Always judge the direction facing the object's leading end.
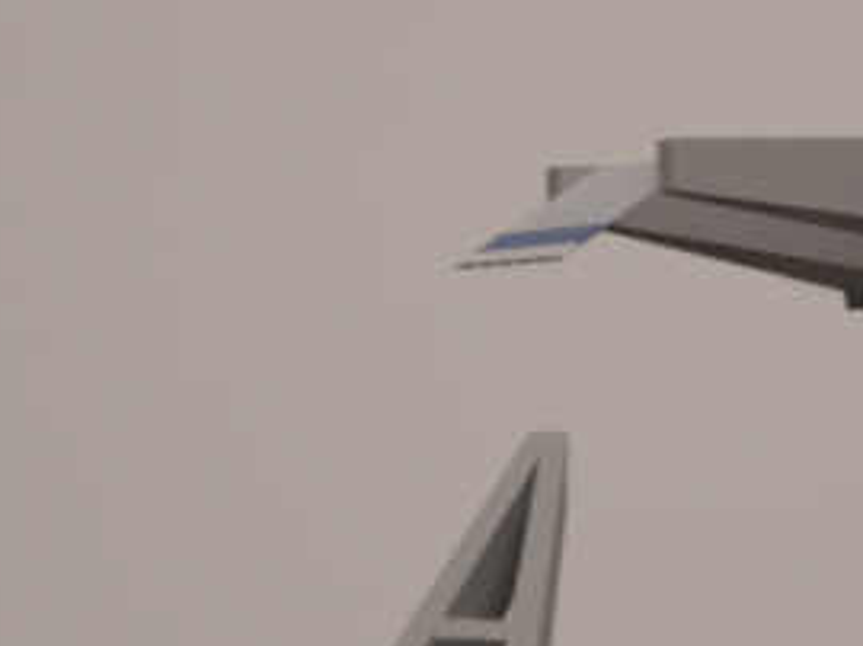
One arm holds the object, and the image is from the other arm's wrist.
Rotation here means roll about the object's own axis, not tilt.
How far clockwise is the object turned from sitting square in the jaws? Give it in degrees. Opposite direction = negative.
4.4
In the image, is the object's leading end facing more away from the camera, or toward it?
toward
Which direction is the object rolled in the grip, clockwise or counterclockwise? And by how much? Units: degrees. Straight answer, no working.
4.4 degrees clockwise
